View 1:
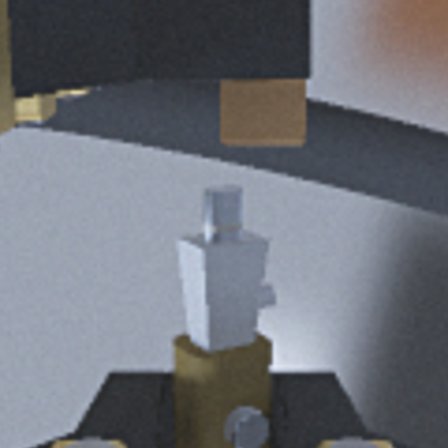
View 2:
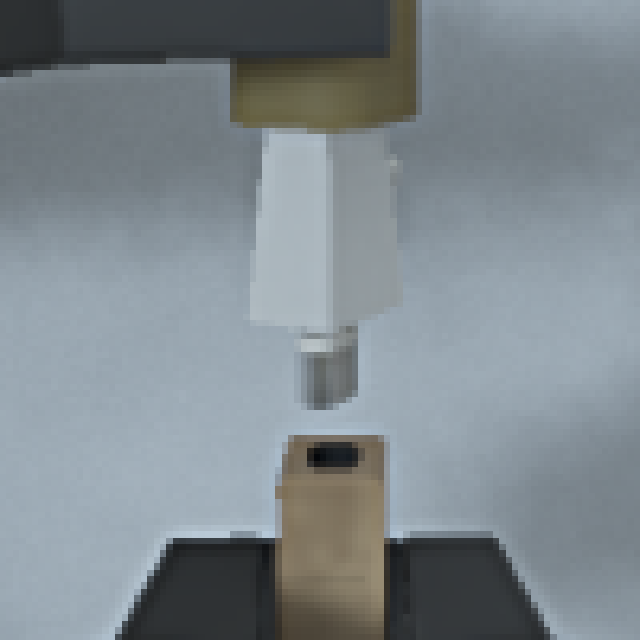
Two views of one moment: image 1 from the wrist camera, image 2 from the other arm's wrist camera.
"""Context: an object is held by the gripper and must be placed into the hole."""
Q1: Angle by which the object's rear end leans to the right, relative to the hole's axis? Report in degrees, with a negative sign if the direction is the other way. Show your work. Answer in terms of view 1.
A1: Tip at (223, 188)
20 mm back along its center line: (222, 377)
If it were straight, that would be at (222, 377)
The difference has a component of 0.6 px to the left
At about 9.58 px/mm, that's 0.6 / 9.58 = 0.1 mm
Its rear end leans asin(0.1 / 20) = 0° that way
Answer: 0

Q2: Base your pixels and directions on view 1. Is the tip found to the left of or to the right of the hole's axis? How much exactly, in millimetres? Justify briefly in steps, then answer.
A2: Tip at (223, 188), hole at (261, 139)
Gap along the axis ≈ 4.8 mm
Pushed straight in, it lands at (223, 139)
Its miss has a component of 37.5 px to the left
Scale that way ≈ 10.49 px/mm
Offset = 37.5 / 10.49 = 3.6 mm
Answer: 3.6 mm left

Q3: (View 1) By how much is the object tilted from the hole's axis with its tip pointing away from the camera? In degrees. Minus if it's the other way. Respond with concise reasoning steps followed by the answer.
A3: Tip at (223, 188)
20 mm back along its center line: (222, 377)
If it were straight, that would be at (222, 377)
The difference has a component of 0.0 px nearer to the camera
At about 3.8 px/mm, that's 0.0 / 3.8 = 0.0 mm
Its rear end leans asin(0.0 / 20) = 0° that way
Answer: 0

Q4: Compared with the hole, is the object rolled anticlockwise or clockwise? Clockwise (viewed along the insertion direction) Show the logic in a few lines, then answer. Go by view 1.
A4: Across its tip, its midline runs from (205, 190) to (241, 186)
Matched to the hole, that would run from (202, 188) to (244, 188)
So it's rolled about 31° clockwise
Answer: Clockwise

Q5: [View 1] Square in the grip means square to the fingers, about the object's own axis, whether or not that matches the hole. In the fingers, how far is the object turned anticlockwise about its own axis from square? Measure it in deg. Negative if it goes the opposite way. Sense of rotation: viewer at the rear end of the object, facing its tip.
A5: -31
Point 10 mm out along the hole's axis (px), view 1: (259, 239)
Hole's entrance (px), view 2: (333, 455)
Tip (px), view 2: (327, 398)
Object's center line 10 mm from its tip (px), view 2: (326, 224)
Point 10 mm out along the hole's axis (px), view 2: (333, 292)
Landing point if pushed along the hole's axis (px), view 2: (328, 477)
